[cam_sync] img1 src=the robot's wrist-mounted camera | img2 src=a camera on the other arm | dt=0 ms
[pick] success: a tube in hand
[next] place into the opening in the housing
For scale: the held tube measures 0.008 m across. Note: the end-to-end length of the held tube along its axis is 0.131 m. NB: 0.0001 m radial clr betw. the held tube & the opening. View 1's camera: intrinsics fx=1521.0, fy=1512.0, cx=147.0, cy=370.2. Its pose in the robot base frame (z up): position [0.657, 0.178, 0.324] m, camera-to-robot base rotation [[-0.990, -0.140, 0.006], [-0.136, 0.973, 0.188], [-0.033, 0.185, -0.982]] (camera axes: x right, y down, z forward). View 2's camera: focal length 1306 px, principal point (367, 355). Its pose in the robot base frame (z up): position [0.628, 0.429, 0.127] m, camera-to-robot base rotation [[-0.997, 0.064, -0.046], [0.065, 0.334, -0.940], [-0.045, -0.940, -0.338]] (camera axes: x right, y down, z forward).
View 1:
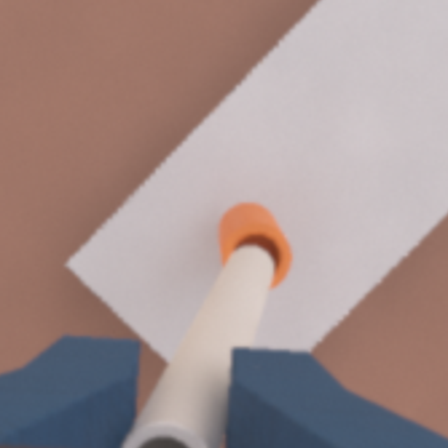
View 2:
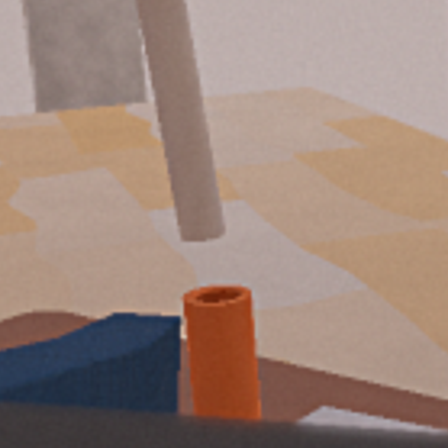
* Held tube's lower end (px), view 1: (249, 269)
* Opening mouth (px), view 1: (256, 257)
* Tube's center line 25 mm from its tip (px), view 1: (240, 290)
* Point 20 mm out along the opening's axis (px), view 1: (261, 271)
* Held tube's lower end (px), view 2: (203, 235)
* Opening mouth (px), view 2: (217, 294)
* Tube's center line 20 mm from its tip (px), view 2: (182, 121)
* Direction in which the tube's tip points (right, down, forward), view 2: [0.13, 0.92, 0.36]
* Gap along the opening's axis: 11.1 mm
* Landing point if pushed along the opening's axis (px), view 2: (208, 296)
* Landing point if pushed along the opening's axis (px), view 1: (247, 262)
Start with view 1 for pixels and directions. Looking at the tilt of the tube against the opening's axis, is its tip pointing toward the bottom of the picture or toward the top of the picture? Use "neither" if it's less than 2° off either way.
neither
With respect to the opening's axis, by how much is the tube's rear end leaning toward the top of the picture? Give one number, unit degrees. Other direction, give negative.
-0.5
